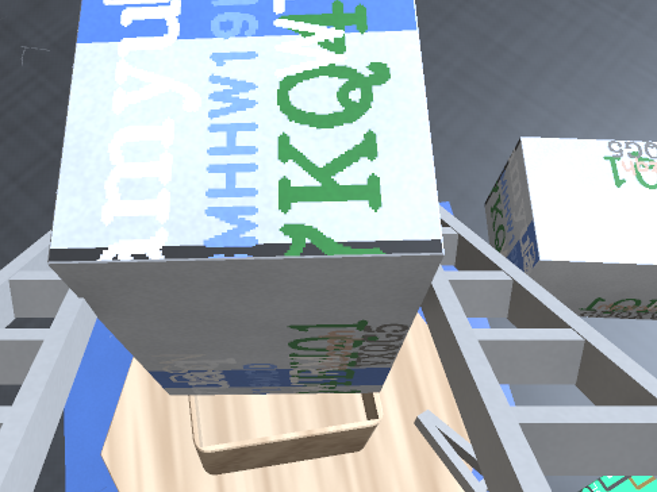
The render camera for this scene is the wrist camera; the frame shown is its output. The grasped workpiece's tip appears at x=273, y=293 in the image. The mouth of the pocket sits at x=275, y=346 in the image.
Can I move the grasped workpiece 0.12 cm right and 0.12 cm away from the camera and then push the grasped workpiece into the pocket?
No. Tilt the grasped workpiece's back end 3° right and 5° away from the camera, pivoting on its tip. Twist it 9° counterclockwise, as seen from its back end. Then make that move, and guide it straight in.
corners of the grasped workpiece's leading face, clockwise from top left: x=179, y=206, x=366, y=201, x=379, y=392, x=170, y=395
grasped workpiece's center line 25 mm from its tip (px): x=267, y=254
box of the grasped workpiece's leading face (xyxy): [170, 201, 379, 395]
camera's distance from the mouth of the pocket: 20.4 cm
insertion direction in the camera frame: [0.00, 0.49, 0.87]
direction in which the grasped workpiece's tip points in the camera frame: [0.06, 0.42, 0.90]
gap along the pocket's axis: 4.01 cm
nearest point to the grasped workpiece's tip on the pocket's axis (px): x=278, y=289
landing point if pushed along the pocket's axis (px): x=270, y=349
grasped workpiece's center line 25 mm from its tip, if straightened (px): x=275, y=245
